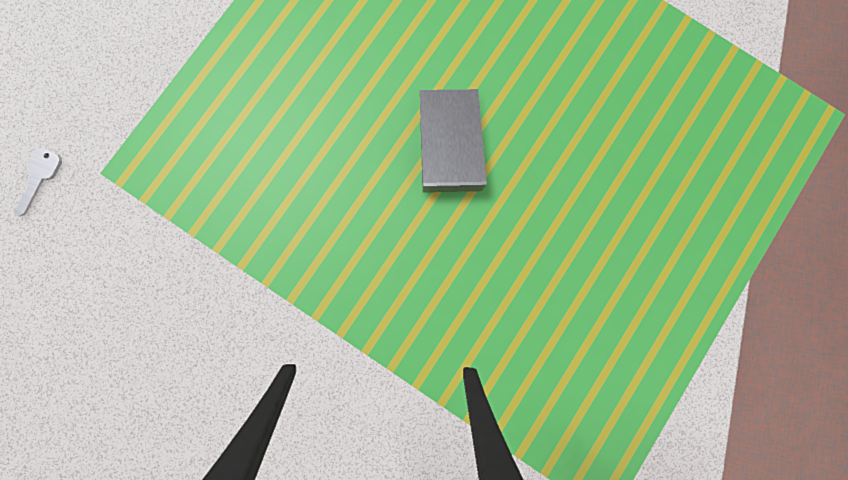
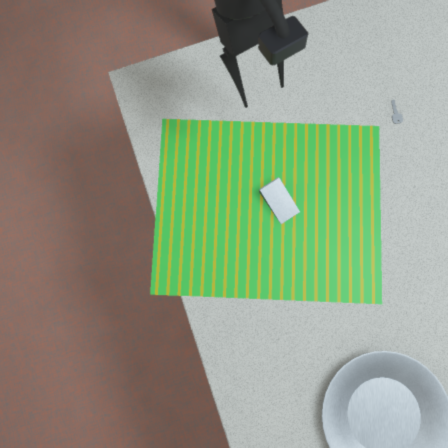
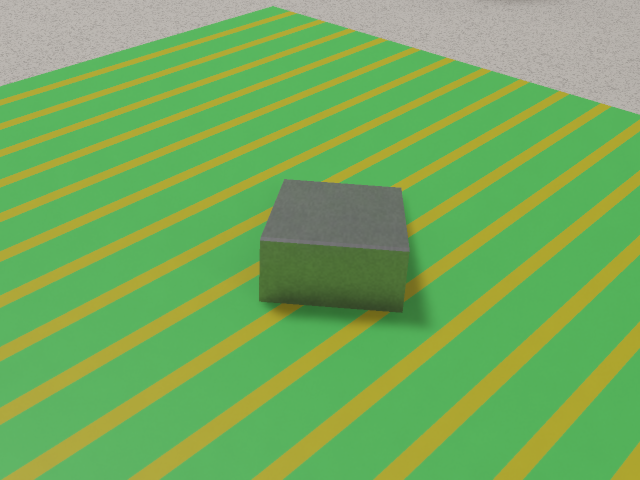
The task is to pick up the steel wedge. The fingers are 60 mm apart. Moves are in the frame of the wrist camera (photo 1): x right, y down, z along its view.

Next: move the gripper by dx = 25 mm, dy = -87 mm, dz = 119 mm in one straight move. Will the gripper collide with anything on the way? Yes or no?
No

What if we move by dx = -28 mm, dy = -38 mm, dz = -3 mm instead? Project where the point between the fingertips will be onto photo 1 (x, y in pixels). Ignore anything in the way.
[300, 263]

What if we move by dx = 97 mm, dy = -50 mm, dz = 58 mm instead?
[593, 234]
